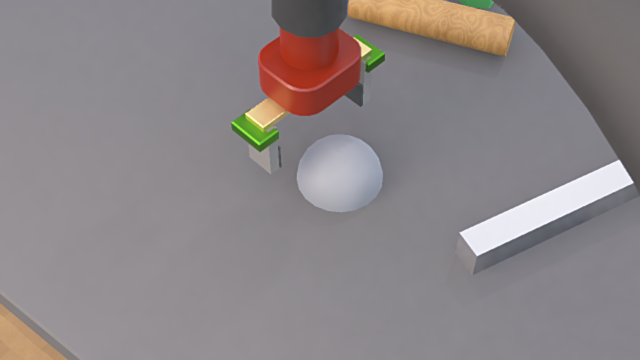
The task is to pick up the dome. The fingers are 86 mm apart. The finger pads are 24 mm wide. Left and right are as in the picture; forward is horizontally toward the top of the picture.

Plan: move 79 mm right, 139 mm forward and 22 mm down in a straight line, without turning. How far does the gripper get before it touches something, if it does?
About 107 mm
